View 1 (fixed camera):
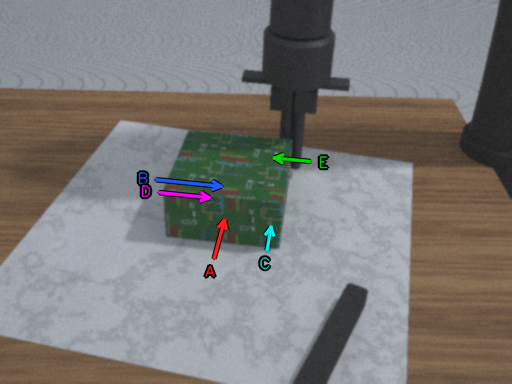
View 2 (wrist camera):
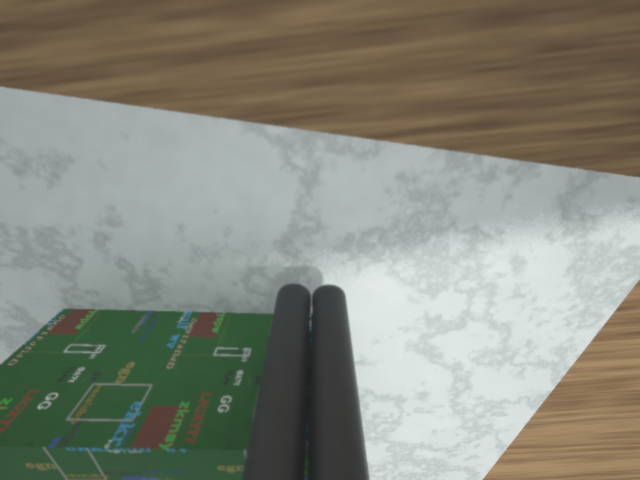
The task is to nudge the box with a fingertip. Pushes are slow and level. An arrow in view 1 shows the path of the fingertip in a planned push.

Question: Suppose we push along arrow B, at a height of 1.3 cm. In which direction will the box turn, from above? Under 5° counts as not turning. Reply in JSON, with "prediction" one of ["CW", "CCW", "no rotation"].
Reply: {"prediction": "CW"}
